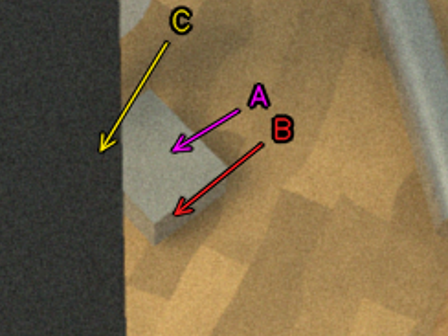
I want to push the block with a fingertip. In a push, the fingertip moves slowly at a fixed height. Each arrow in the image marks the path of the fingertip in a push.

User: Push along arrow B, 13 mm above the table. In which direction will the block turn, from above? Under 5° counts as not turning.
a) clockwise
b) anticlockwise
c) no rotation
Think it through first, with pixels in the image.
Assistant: The push goes from (261, 144) to (175, 213).
In the image, it goes mostly left.
The center of mass is at (152, 167).
The push's line passes below the center of mass.
Pushing left, below the center of mass, turns it clockwise.
Answer: a
